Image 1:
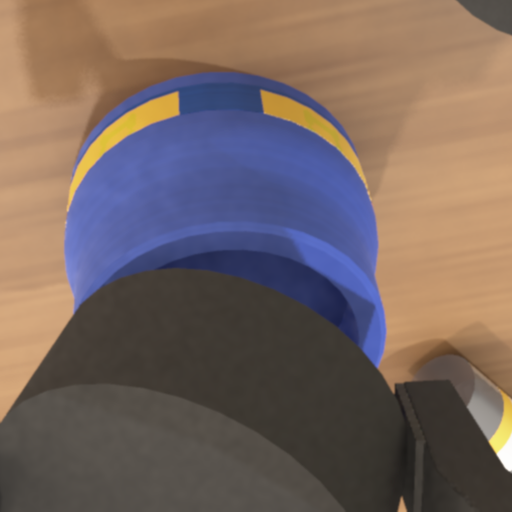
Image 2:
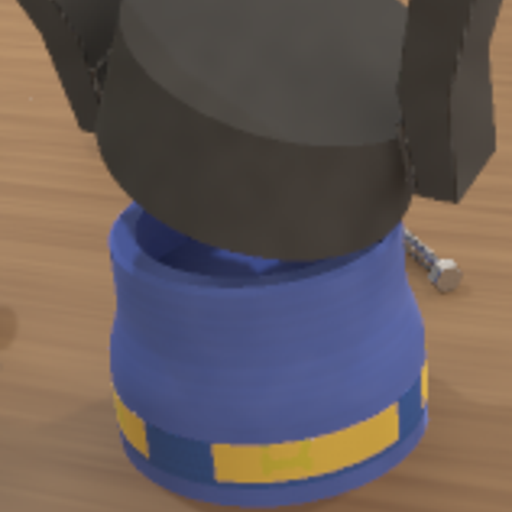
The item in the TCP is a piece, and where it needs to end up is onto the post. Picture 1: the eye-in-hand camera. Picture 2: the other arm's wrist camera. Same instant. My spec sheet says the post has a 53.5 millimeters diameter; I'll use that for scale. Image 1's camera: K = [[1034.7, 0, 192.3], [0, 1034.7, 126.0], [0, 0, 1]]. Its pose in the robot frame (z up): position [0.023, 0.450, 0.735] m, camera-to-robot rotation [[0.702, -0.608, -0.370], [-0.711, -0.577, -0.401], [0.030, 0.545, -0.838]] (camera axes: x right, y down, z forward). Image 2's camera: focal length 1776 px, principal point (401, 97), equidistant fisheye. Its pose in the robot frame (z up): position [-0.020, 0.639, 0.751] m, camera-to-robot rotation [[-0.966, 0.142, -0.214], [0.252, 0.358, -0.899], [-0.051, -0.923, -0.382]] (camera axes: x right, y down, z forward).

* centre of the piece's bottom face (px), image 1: (225, 414)
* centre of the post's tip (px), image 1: (229, 350)
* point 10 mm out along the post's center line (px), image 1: (233, 395)
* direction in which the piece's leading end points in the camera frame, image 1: [0.34, -0.50, 0.80]
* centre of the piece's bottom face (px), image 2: (256, 152)
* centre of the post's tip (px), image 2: (254, 219)
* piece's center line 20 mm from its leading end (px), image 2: (281, 61)
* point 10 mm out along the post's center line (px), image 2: (249, 169)
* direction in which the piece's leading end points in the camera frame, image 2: [-0.26, 0.79, 0.55]
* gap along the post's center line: 0.0134 m
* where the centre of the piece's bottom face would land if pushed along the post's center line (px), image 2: (262, 220)
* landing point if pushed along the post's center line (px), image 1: (221, 352)

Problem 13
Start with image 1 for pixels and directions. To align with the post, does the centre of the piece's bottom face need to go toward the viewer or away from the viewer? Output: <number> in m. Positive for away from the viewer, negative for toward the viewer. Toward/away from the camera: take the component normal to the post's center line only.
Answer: -0.0004

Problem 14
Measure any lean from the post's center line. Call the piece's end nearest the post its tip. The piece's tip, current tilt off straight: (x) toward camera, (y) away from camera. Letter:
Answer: y

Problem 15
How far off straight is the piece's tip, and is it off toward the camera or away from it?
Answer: 3°, away from the camera

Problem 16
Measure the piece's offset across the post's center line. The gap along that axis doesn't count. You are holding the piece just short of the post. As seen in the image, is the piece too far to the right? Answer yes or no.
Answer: No

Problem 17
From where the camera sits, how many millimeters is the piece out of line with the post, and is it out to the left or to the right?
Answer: 1.4 mm, to the left

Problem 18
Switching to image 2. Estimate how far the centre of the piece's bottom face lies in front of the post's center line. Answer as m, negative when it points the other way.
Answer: 0.0004
